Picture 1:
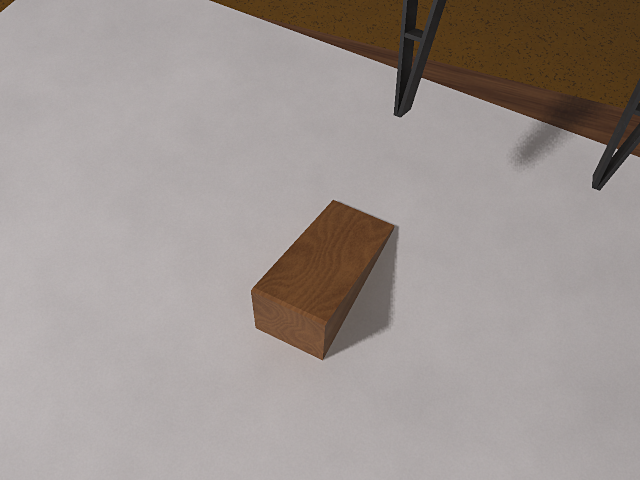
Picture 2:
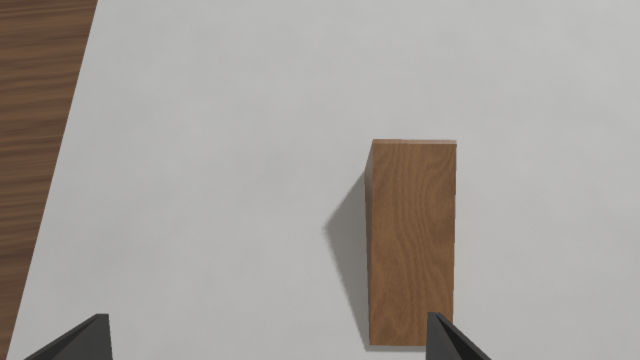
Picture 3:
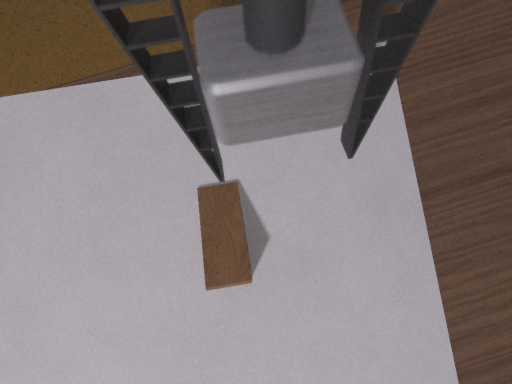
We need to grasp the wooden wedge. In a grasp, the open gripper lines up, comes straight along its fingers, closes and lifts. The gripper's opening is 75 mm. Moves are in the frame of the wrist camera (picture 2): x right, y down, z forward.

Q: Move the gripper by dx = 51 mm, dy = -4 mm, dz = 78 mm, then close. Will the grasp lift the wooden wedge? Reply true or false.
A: true
